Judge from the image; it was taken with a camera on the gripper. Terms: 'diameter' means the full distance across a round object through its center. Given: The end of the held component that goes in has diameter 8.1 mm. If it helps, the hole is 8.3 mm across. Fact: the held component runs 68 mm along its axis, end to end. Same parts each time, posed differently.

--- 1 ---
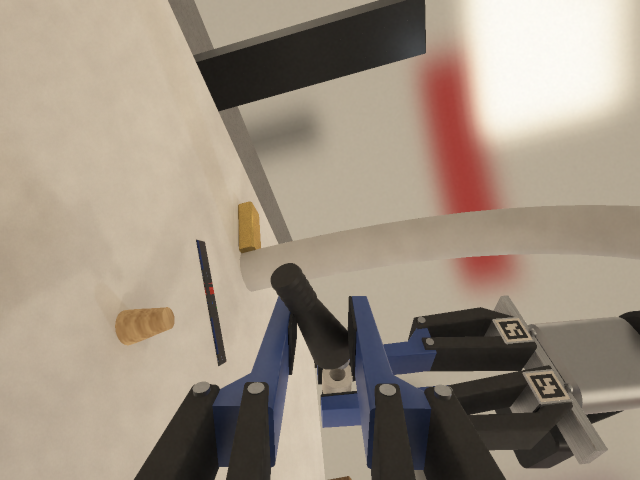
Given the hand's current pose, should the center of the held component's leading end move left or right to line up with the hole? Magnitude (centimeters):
0.22 cm left
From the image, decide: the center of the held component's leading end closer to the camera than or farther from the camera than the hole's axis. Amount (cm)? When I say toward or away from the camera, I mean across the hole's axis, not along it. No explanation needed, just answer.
0.10 cm closer
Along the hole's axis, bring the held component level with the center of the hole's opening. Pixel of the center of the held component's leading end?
[341, 375]
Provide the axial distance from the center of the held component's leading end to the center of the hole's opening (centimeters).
1.26

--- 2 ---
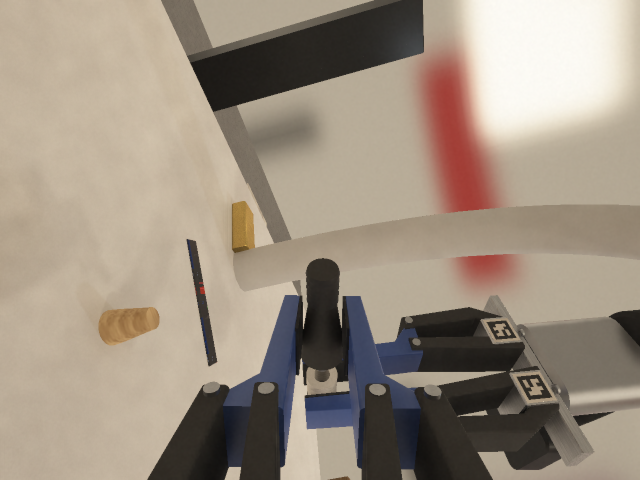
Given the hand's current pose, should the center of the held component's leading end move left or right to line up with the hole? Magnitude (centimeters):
0.00 cm
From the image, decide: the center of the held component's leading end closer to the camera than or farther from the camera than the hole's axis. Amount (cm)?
0.00 cm
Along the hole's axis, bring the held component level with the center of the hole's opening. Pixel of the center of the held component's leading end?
[321, 374]
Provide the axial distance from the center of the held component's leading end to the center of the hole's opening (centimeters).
0.86

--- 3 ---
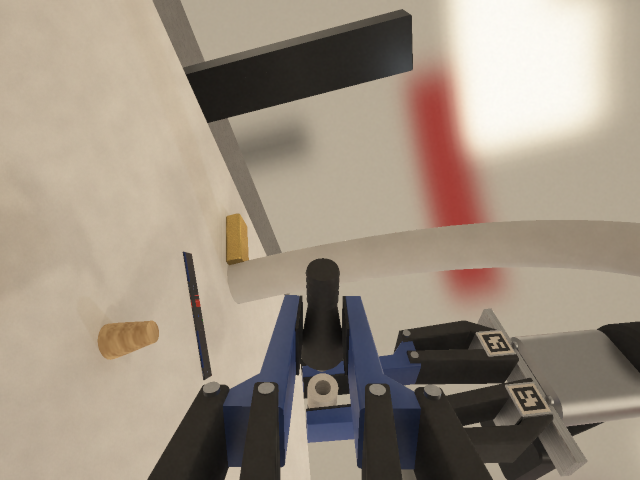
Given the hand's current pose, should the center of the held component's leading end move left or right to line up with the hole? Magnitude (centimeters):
0.11 cm right
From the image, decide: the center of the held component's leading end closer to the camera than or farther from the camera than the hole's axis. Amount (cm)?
0.26 cm farther
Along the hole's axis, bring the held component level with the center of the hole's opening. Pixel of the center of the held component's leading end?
[321, 382]
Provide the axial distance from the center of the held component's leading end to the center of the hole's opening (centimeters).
1.63

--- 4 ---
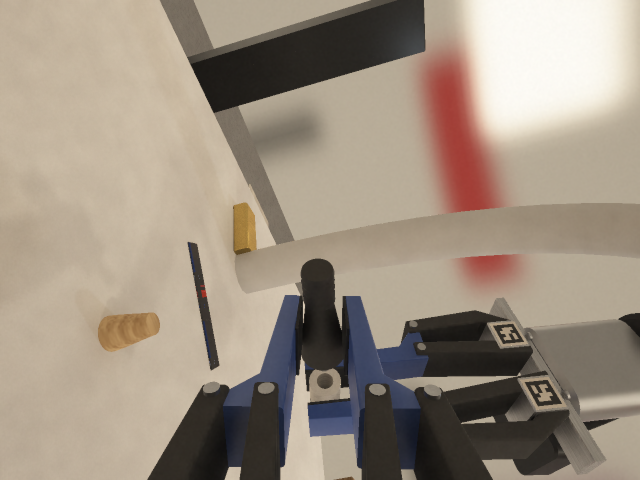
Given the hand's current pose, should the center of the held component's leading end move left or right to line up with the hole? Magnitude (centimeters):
0.04 cm right
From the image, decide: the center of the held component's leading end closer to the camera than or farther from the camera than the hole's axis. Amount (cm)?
0.42 cm farther
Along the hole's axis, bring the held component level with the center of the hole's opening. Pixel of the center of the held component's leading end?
[324, 372]
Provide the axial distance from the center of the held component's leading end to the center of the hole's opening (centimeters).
0.74

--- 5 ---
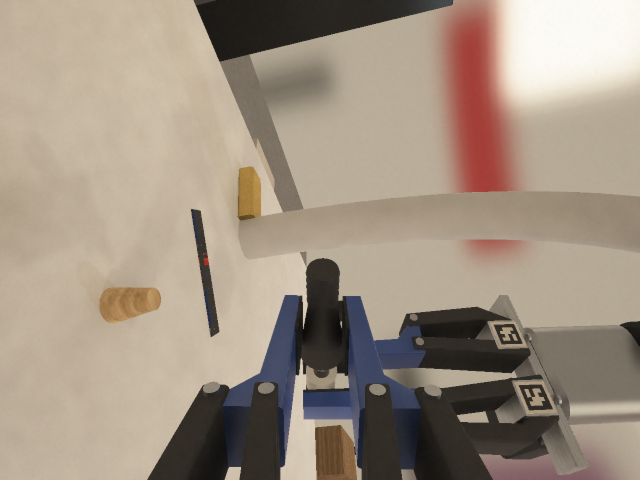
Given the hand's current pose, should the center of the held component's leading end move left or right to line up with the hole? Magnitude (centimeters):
0.00 cm
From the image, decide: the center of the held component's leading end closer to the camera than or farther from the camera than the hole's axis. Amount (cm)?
0.01 cm closer
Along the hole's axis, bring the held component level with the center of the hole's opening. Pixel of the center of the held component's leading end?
[321, 370]
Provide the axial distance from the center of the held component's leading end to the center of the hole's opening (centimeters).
0.57

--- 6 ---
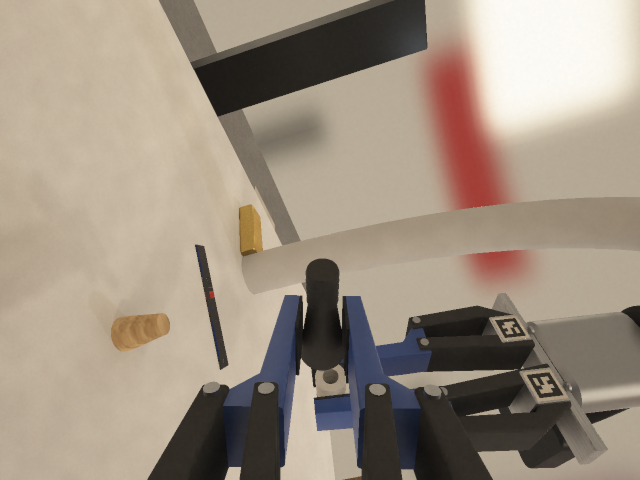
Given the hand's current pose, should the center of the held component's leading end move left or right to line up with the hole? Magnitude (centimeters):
0.40 cm right
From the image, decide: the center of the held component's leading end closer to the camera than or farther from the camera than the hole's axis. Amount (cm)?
0.02 cm farther
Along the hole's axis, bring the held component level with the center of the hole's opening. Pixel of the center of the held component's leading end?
[322, 376]
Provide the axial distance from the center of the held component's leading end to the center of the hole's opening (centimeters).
1.06

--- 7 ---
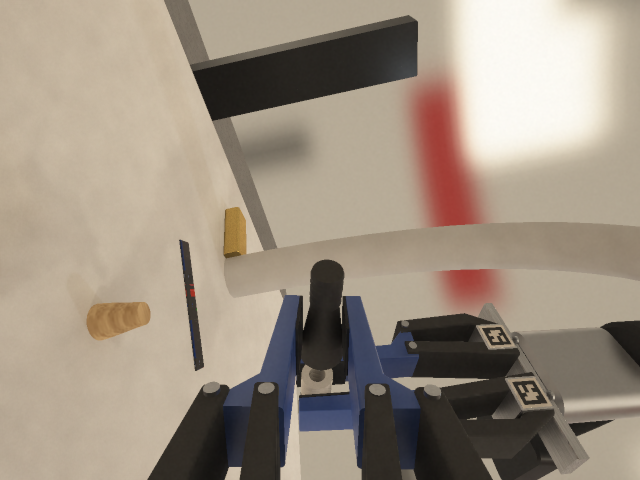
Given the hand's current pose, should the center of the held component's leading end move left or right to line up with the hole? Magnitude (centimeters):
0.09 cm left
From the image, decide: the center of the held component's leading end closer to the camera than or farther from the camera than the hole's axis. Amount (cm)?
0.22 cm farther
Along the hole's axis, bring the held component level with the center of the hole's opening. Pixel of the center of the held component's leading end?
[319, 370]
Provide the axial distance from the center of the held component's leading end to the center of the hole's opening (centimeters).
0.52

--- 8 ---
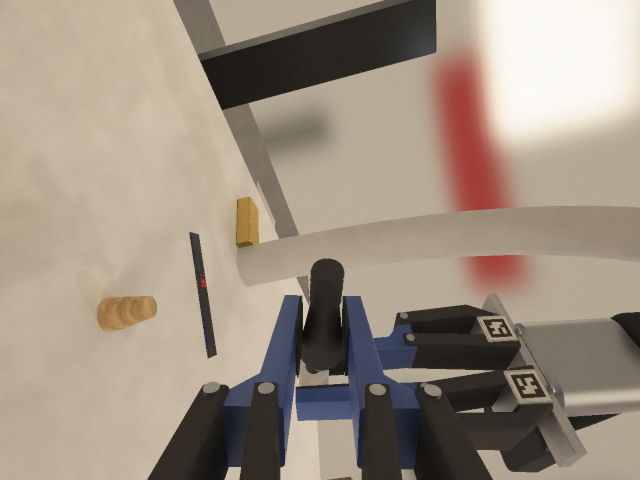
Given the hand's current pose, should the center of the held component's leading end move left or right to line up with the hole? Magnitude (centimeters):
0.33 cm left
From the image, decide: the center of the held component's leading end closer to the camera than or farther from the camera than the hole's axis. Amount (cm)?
0.28 cm closer
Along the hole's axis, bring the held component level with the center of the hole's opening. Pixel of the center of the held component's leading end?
[319, 371]
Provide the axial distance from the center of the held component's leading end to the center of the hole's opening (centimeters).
0.56
